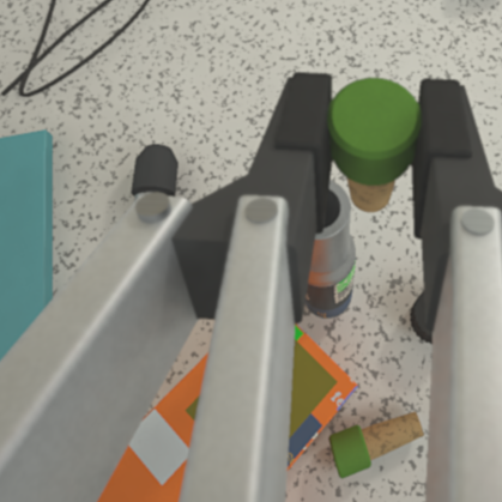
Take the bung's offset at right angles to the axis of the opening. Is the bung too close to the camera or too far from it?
Too close
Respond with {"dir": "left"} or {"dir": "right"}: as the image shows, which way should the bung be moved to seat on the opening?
{"dir": "left"}
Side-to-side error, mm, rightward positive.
14 mm
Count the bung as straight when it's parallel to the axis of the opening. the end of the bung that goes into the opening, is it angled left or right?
right
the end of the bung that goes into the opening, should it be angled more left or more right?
left
